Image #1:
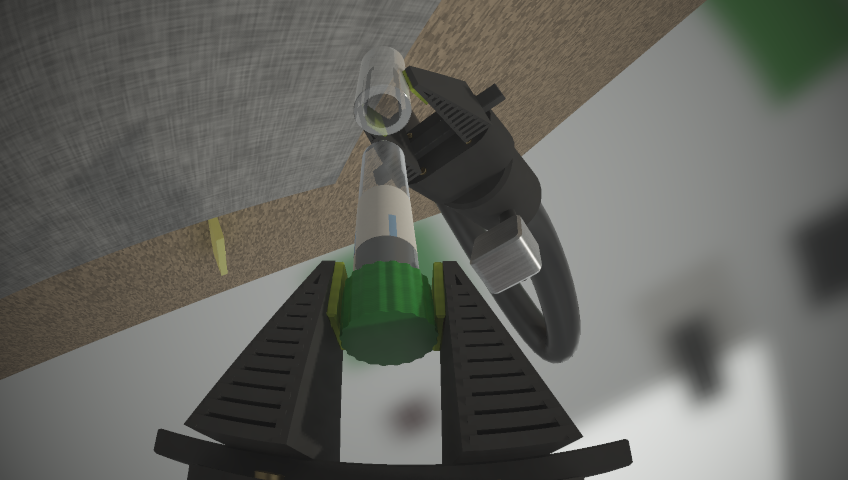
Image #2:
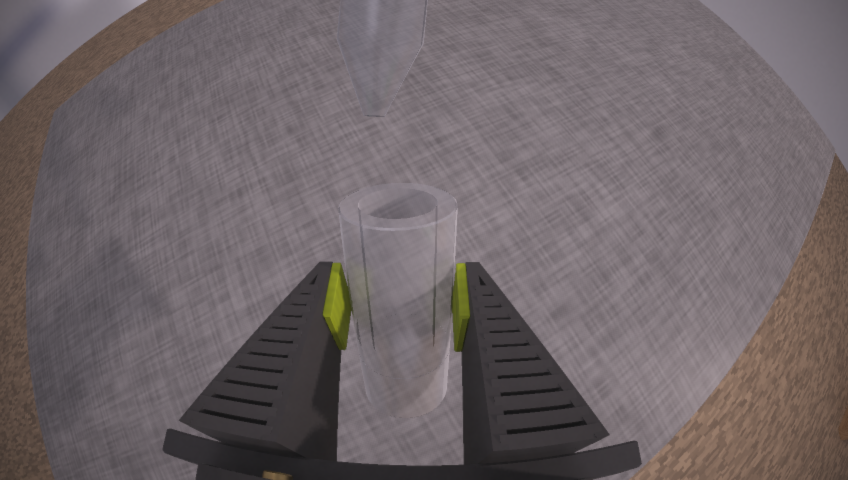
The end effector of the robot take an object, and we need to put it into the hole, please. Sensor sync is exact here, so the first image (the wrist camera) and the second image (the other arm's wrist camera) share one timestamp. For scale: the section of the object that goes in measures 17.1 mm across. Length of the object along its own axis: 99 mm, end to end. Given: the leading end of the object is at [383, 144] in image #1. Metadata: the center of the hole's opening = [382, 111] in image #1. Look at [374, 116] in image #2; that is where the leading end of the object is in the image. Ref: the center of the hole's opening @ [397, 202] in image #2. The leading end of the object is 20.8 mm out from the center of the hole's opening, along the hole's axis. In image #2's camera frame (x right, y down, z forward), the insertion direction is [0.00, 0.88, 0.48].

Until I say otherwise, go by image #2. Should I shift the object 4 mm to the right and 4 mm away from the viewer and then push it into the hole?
No. Tilt the object's tail end 5.7 degrees to the left and 4.9 degrees toward the viewer, pivoting on its tip. Then make that move, and push it straight in.
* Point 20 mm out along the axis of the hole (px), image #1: [382, 131]
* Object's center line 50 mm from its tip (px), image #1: [384, 209]
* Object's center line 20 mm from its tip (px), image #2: [382, 19]
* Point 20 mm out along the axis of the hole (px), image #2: [395, 116]
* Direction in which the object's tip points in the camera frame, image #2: [-0.09, 0.92, 0.39]
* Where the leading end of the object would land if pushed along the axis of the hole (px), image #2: [378, 210]
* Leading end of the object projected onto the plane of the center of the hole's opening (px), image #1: [383, 122]
